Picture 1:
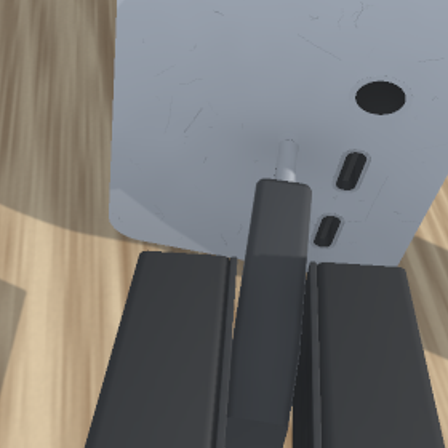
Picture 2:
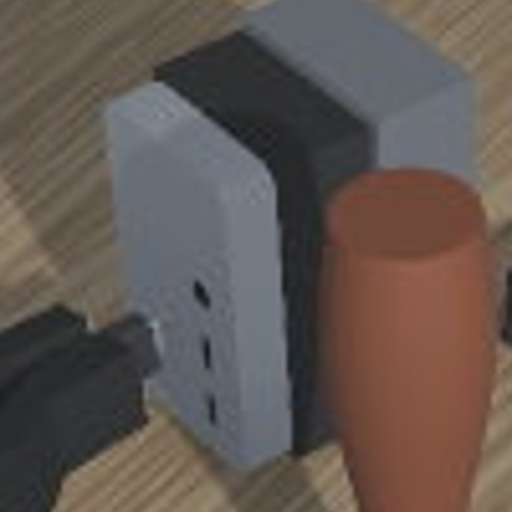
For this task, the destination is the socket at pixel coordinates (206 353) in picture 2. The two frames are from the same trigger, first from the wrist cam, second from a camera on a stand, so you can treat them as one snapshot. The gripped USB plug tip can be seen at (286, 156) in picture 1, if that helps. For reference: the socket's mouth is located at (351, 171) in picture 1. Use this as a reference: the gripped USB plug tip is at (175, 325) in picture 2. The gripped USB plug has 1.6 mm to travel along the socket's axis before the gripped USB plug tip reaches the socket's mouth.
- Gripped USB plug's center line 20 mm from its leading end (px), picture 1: (267, 321)
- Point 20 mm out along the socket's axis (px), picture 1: (350, 327)
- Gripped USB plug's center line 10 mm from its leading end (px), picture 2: (137, 346)
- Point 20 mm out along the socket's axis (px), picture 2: (128, 391)
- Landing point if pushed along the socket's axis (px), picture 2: (181, 322)
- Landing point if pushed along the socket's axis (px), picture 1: (287, 146)
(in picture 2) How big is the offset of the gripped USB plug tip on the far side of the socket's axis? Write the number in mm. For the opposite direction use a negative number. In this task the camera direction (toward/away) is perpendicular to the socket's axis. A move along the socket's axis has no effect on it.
5.1
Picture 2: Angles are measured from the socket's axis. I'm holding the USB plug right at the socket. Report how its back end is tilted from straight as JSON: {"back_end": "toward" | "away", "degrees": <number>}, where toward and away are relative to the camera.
{"back_end": "away", "degrees": 2.9}
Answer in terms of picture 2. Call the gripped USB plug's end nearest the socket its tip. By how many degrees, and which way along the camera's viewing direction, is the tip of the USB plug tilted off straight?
2.9° toward the camera
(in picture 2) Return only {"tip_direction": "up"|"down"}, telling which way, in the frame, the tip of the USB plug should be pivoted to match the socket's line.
{"tip_direction": "down"}
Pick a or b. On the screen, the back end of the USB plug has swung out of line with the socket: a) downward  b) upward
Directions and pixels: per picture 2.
a
